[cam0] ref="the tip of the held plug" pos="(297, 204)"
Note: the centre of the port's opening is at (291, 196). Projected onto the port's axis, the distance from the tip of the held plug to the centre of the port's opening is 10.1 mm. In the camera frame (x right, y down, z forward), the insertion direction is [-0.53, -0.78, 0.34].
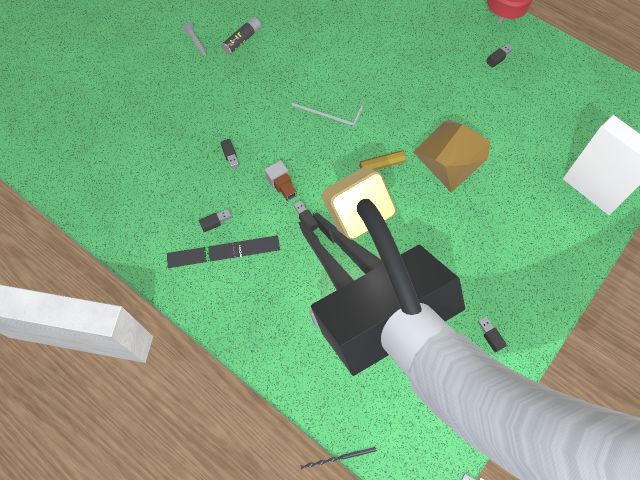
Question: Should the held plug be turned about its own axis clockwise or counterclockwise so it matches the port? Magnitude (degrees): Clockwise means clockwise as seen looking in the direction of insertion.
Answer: Unclear from this view: probably between 8° clockwise and 48° counterclockwise. A closer look or another angle would help.
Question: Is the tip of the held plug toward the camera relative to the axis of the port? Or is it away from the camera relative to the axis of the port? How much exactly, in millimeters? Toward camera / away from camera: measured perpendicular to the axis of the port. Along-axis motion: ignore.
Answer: Can't tell exactly from this view: somewhere between 4.0 mm toward and 6.0 mm away. I'd look again from closer, or from another side.
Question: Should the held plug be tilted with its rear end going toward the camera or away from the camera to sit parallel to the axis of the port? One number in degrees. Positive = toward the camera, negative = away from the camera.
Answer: 0
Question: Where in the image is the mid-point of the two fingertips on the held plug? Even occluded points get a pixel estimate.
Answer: (309, 222)
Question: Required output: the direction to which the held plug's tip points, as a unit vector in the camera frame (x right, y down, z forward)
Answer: [-0.53, -0.78, 0.35]
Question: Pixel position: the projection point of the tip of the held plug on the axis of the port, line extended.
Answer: (297, 204)
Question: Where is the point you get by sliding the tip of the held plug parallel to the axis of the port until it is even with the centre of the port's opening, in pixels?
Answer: (291, 196)
